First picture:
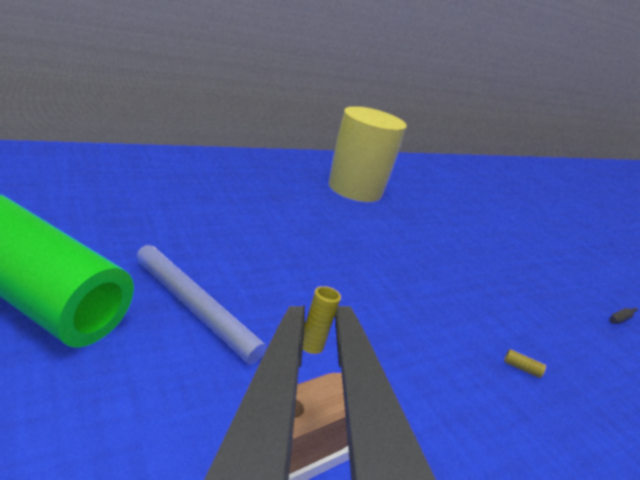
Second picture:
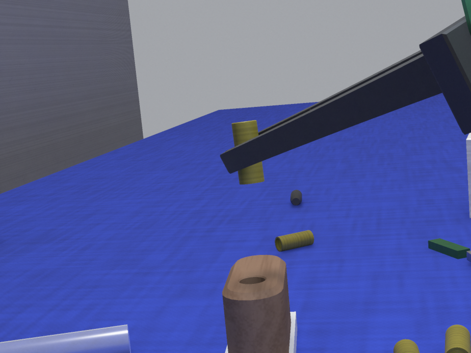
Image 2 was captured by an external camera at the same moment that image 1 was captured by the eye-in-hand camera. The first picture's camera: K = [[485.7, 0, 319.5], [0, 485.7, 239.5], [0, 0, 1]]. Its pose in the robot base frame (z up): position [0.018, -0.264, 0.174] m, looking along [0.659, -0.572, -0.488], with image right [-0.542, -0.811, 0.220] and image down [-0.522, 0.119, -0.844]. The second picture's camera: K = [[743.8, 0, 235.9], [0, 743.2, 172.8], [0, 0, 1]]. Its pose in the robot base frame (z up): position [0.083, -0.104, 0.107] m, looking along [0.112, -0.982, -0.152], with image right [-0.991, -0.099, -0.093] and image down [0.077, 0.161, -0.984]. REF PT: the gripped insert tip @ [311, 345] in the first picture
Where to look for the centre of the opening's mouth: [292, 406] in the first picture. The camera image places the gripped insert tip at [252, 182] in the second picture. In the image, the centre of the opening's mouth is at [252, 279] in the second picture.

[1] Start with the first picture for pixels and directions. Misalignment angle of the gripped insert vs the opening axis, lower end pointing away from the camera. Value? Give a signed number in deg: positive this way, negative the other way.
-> -5
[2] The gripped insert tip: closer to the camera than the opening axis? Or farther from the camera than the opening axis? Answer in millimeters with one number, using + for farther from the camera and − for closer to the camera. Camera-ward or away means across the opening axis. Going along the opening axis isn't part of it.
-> -3.9
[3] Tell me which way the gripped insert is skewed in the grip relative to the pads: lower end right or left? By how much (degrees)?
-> Left, 15°
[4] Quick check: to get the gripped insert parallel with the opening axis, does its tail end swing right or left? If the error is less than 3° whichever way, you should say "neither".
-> neither
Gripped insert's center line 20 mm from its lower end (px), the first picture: [327, 294]
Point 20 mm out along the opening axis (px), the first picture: [303, 368]
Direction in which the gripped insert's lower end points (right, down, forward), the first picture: [-0.26, 0.87, 0.41]
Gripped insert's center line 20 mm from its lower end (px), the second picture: [244, 123]
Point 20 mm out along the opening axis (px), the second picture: [246, 223]
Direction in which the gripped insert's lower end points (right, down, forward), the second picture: [0.13, 0.99, 0.07]
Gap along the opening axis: 34.3 mm
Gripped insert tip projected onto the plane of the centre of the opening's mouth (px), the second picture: [261, 281]
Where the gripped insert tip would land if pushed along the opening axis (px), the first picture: [291, 415]
